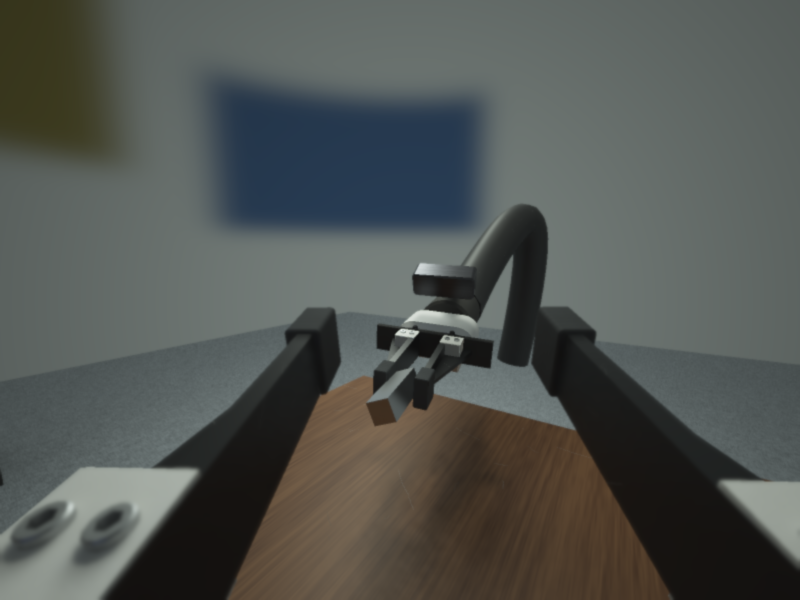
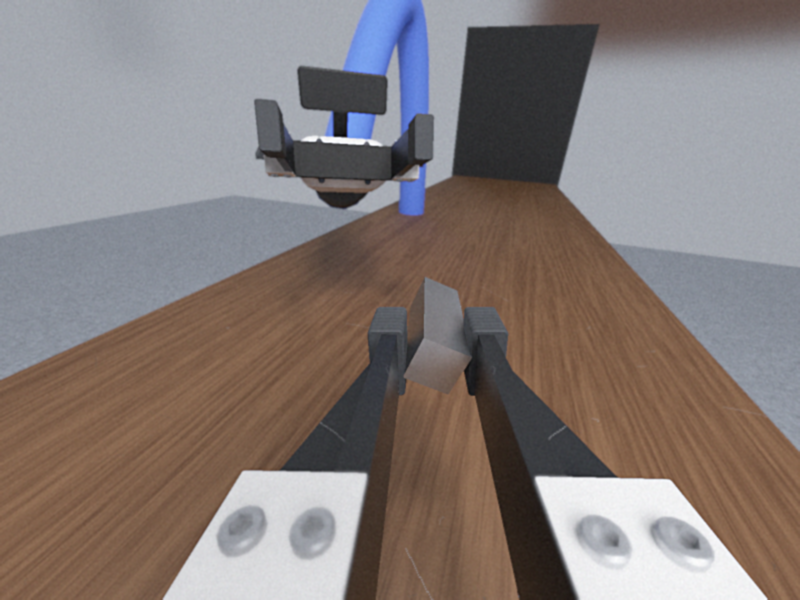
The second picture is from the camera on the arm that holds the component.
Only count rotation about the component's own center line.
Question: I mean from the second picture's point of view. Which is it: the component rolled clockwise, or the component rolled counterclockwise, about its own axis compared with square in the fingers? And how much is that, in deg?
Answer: 25° clockwise
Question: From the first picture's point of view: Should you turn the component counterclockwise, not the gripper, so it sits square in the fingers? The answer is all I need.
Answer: no
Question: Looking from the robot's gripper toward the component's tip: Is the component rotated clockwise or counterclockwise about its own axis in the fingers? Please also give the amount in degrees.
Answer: 25° clockwise
